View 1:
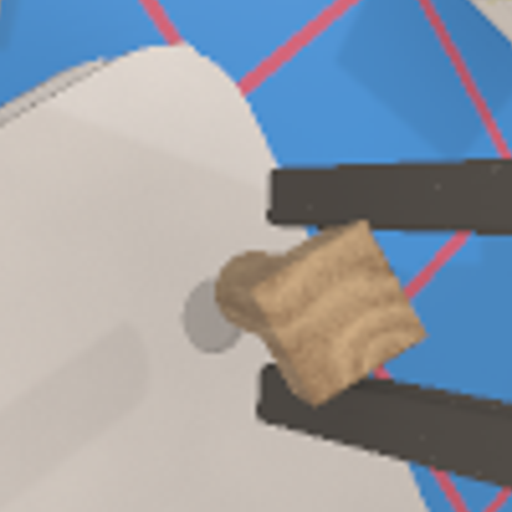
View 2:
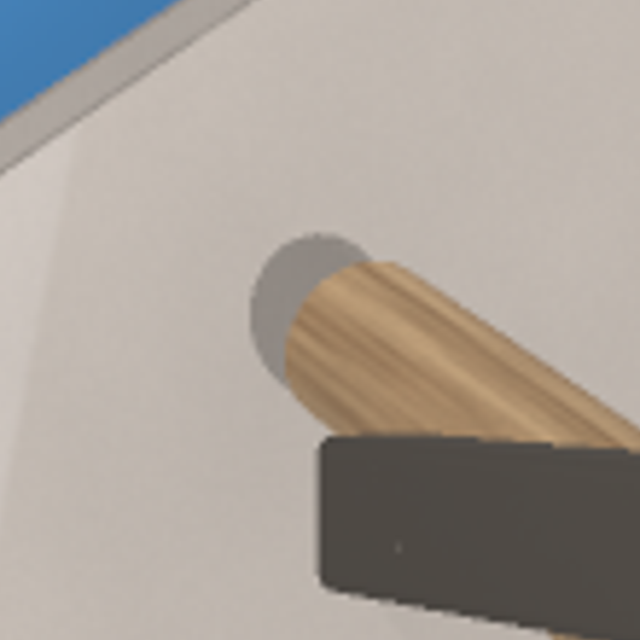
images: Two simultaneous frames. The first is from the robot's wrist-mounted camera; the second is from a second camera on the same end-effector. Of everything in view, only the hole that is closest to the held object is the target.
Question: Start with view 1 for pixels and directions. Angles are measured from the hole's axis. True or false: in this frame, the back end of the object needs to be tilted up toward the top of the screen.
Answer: True

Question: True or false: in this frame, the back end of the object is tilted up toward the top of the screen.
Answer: False

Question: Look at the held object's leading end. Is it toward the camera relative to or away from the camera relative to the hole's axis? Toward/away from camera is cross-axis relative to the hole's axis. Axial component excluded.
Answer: Toward

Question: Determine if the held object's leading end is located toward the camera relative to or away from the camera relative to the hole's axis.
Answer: Toward

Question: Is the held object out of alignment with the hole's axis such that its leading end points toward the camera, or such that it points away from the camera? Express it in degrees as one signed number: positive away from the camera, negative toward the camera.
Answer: 22

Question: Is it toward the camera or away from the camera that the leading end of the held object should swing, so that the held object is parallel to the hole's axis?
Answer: Toward

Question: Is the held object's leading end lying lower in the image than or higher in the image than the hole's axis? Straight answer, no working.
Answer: Higher

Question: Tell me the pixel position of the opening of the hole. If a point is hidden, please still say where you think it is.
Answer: (215, 316)

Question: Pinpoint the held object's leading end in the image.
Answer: (254, 291)

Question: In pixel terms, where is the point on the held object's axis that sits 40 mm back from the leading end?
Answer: (326, 309)

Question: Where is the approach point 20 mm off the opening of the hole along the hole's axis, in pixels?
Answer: (287, 326)

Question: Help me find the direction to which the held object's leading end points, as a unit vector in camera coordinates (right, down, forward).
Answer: [-0.13, -0.07, 0.99]

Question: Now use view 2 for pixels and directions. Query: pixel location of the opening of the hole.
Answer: (321, 316)

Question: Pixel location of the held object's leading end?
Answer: (361, 342)

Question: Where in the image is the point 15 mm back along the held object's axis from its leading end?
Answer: (474, 428)

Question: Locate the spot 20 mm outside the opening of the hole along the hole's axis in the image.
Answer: (468, 312)

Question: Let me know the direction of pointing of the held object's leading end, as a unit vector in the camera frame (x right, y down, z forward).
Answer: [-0.46, -0.42, 0.78]

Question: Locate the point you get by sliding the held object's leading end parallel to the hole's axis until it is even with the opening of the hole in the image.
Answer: (266, 343)

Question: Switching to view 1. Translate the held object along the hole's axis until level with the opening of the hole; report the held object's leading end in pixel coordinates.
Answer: (206, 286)
